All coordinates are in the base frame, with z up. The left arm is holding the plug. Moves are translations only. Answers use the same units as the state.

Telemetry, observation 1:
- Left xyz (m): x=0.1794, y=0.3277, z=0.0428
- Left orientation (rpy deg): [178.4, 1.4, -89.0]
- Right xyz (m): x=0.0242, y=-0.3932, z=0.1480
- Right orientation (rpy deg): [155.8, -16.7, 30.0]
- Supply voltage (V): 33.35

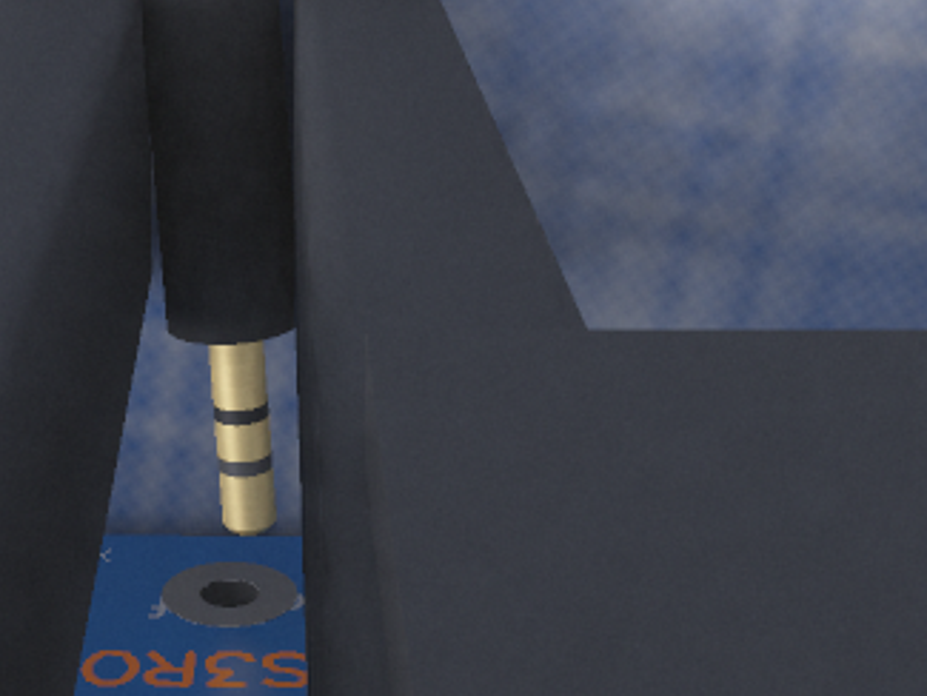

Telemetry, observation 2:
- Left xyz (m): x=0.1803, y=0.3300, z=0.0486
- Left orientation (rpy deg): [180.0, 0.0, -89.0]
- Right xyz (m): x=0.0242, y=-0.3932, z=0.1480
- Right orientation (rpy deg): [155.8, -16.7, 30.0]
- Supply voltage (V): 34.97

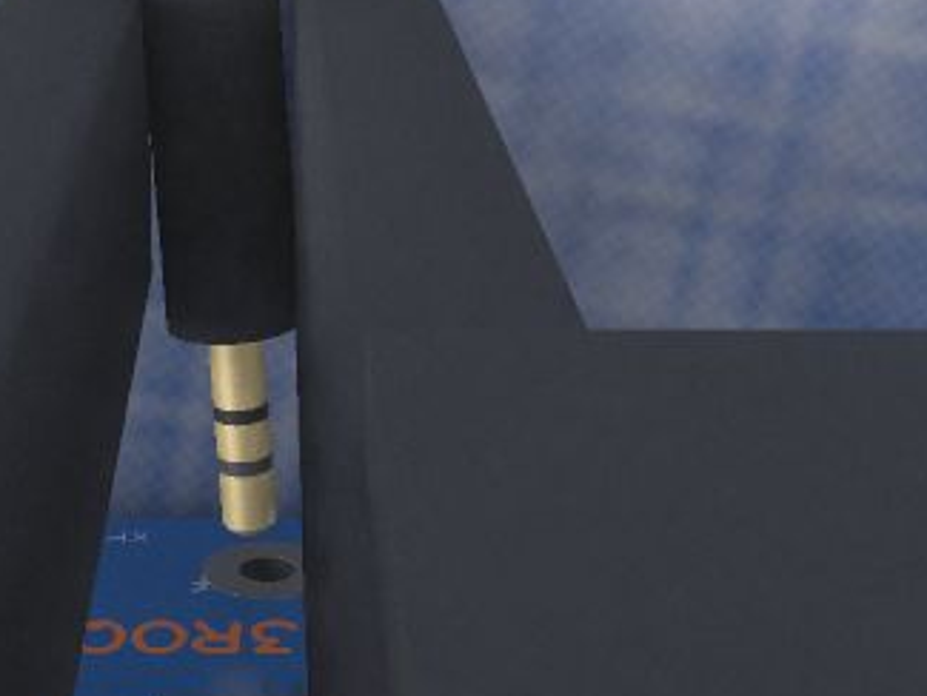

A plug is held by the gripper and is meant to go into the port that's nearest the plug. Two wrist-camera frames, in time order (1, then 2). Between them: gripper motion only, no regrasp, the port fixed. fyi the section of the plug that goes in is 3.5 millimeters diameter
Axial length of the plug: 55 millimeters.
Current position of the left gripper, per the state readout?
x=0.1803, y=0.3300, z=0.0486
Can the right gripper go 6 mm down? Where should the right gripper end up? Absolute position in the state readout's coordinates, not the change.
x=0.0242, y=-0.3932, z=0.1420
